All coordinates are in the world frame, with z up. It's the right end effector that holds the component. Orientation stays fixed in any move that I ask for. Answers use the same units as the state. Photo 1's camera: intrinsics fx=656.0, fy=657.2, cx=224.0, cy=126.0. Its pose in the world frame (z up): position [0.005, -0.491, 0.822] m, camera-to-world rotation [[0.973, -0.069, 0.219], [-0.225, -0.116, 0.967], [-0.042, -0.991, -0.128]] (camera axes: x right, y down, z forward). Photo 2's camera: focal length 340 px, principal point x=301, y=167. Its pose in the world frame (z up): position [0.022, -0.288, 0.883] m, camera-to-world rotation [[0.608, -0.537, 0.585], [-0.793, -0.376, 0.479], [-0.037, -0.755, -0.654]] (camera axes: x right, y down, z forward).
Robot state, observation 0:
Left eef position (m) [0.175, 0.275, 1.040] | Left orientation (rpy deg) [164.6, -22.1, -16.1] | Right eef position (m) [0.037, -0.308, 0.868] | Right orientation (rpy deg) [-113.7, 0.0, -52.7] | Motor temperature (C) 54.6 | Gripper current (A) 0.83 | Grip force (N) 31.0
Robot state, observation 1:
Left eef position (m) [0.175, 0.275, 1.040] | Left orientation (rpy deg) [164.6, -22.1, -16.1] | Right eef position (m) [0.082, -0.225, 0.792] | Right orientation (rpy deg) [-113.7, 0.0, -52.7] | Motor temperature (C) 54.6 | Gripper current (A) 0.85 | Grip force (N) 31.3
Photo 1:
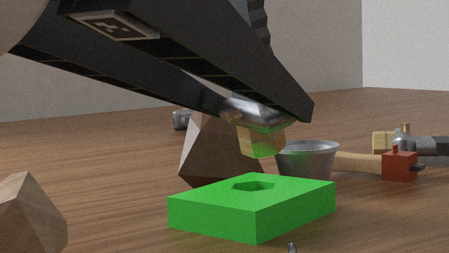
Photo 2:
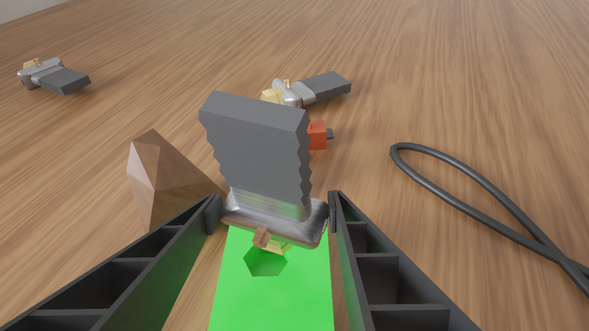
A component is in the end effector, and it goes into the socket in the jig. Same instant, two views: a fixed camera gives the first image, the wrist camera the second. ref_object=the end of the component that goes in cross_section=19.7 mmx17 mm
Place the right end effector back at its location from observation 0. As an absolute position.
[0.037, -0.308, 0.868]

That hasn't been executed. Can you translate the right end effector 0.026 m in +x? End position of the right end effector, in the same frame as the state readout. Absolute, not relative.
[0.108, -0.225, 0.792]

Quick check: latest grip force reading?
31.3 N
